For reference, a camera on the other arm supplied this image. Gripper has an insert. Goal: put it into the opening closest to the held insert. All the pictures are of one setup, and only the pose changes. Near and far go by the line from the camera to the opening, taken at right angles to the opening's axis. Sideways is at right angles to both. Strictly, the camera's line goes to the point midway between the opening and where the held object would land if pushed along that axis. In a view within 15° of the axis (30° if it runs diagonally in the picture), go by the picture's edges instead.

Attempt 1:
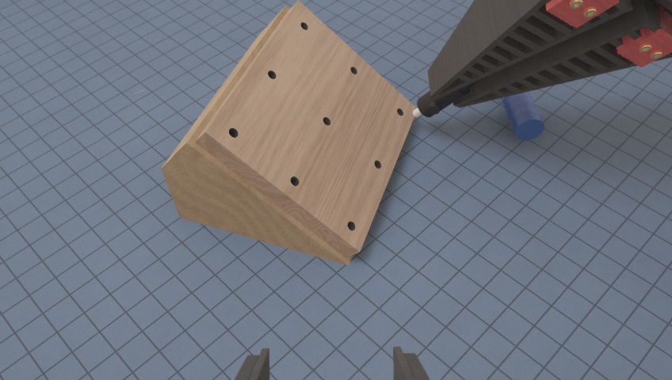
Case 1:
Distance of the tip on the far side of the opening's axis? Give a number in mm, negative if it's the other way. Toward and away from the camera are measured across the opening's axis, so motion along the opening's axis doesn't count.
8.4
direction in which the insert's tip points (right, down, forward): [-0.55, 0.34, 0.76]

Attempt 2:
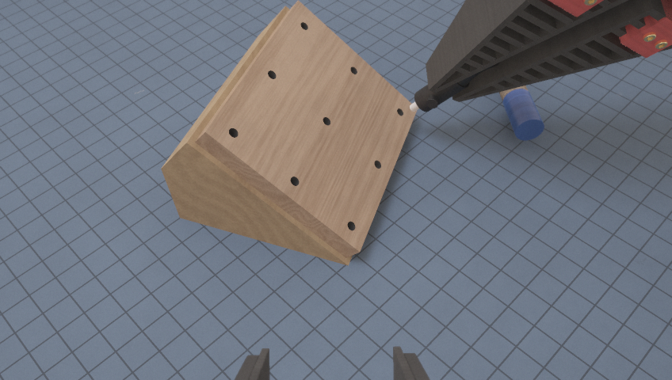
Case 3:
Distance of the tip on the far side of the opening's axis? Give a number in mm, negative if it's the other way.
2.2
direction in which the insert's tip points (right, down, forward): [-0.58, 0.34, 0.74]

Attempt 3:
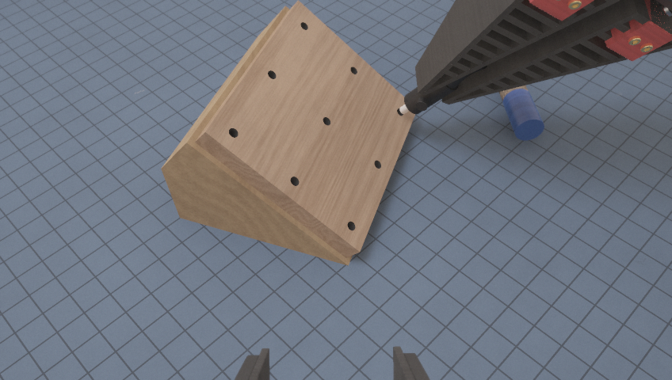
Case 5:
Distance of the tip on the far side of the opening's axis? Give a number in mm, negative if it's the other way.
0.0
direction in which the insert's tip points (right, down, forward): [-0.58, 0.34, 0.74]

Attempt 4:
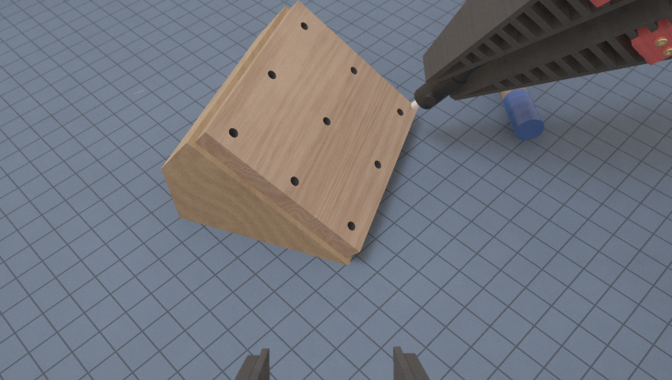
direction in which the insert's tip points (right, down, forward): [-0.49, 0.34, 0.80]

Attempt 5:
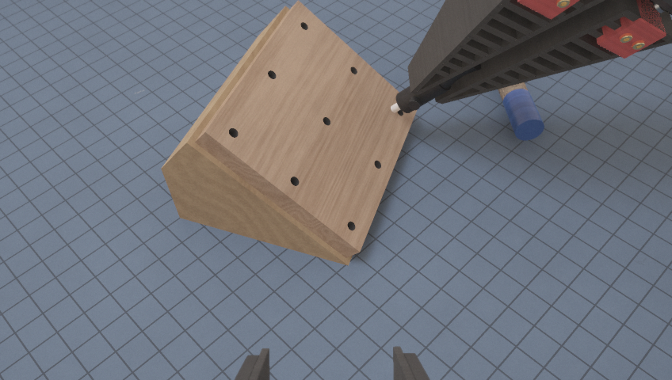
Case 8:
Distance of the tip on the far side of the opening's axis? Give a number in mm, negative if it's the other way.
-3.9
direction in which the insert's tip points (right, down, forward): [-0.62, 0.32, 0.71]

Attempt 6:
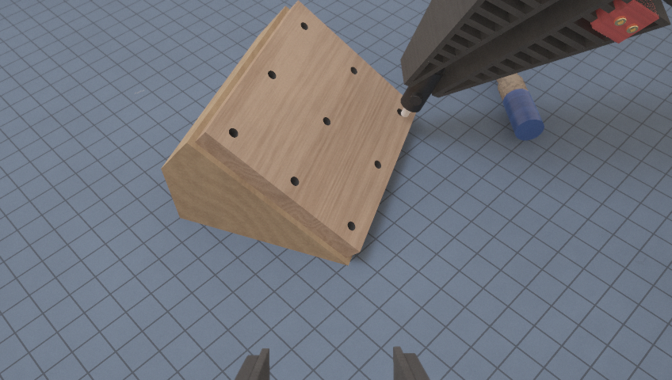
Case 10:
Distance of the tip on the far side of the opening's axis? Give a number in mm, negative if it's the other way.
0.1
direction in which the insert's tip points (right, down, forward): [-0.34, 0.58, 0.74]

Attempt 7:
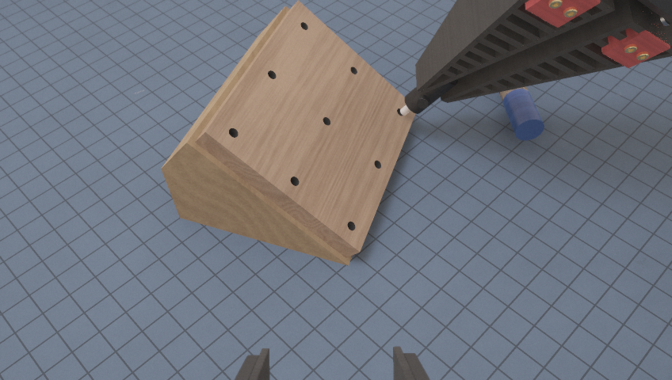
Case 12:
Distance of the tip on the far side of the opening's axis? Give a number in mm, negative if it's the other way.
1.0
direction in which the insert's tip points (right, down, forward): [-0.58, 0.44, 0.69]

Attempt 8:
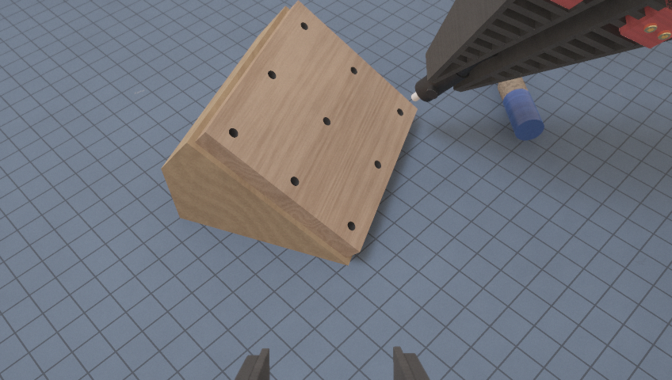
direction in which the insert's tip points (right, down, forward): [-0.52, 0.30, 0.80]
